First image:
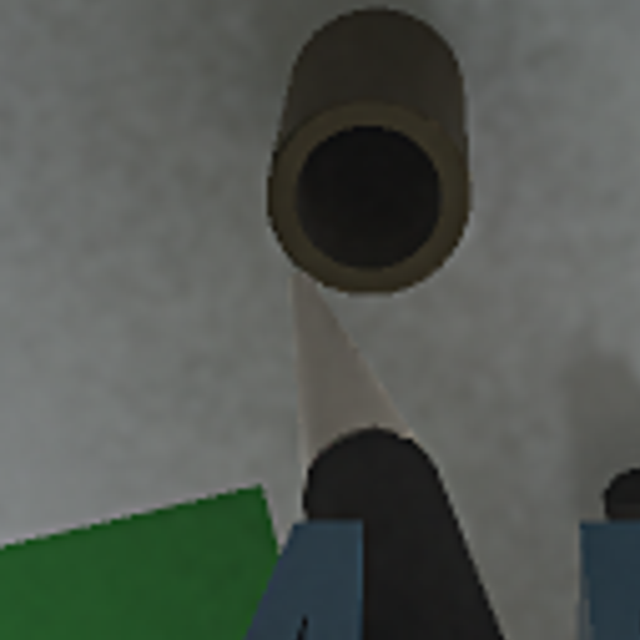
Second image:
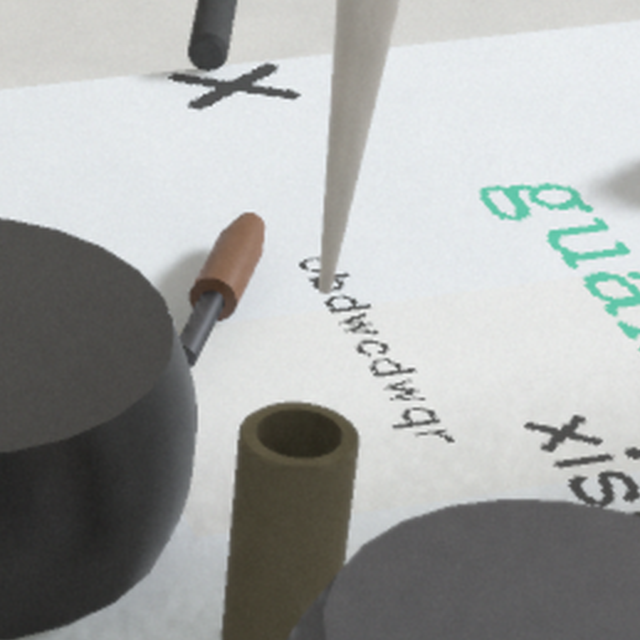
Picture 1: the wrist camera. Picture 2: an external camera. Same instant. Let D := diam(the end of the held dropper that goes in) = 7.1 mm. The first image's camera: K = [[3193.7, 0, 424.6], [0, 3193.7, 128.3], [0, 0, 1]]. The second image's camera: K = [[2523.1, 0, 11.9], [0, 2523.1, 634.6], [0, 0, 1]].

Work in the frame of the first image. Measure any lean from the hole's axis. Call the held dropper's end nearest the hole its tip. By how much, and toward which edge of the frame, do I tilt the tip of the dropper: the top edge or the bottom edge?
4° toward the bottom edge

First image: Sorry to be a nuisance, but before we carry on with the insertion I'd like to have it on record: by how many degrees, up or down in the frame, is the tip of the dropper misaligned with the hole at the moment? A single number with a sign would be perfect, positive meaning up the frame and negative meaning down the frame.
+4°

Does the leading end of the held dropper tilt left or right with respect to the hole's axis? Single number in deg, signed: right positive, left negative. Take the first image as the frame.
-8

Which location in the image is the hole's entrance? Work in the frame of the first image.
(368, 197)

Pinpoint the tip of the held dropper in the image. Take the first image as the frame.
(300, 282)

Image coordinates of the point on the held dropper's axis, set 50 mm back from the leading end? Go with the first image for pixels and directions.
(407, 600)

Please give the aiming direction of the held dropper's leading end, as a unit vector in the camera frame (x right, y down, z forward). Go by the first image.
[-0.14, -0.26, 0.96]

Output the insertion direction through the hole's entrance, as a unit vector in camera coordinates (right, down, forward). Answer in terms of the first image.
[0.00, -0.20, 0.98]

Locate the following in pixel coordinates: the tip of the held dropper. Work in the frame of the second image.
(324, 291)

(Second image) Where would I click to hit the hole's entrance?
(299, 433)

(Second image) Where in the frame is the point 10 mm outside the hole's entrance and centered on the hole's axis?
(306, 361)

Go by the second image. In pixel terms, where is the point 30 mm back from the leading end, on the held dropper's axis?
(363, 28)

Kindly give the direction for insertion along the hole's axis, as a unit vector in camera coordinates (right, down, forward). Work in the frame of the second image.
[-0.01, 0.78, 0.63]

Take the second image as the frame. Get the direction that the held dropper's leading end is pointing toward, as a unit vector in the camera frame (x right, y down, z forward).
[-0.08, 0.86, 0.51]

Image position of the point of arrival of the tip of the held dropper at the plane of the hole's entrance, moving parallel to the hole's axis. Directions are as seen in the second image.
(307, 452)

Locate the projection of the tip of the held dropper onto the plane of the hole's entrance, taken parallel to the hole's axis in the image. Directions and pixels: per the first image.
(312, 205)

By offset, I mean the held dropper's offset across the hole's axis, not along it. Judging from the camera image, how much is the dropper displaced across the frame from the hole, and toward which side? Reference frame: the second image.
1.2 mm toward the right

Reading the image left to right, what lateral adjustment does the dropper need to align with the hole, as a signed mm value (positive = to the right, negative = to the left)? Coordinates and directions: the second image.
-1.2 mm

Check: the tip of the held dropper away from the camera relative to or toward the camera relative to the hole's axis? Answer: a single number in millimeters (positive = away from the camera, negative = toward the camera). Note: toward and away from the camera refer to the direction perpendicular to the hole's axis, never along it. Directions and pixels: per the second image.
-3.7

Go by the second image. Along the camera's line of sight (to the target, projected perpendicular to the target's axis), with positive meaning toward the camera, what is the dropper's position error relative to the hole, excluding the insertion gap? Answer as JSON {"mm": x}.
{"mm": 3.7}
